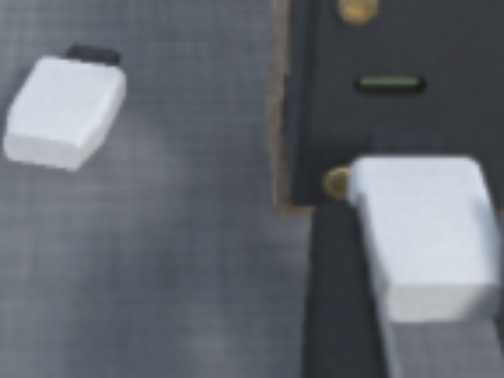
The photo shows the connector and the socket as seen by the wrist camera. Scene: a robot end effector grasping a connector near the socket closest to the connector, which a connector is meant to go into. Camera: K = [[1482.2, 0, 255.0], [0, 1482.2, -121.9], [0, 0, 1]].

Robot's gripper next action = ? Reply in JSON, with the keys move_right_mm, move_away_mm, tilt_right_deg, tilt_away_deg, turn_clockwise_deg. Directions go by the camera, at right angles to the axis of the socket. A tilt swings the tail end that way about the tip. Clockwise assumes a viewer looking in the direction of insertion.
{"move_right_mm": 0.0, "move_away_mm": 0.0, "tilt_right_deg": 0, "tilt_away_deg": 0, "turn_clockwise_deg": 0}
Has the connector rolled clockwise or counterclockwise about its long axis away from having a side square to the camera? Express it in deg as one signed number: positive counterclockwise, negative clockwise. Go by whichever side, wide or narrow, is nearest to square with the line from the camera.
-16
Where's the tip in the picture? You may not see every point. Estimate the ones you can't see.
[403, 138]
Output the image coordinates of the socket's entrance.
[390, 85]
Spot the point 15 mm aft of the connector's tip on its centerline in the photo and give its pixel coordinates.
[424, 226]
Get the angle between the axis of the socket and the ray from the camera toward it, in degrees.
35
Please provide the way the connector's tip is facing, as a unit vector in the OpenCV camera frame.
[-0.06, -0.44, 0.90]
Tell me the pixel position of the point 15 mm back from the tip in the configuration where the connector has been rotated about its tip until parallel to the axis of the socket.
[424, 226]
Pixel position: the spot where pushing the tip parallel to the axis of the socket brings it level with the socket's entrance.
[390, 85]
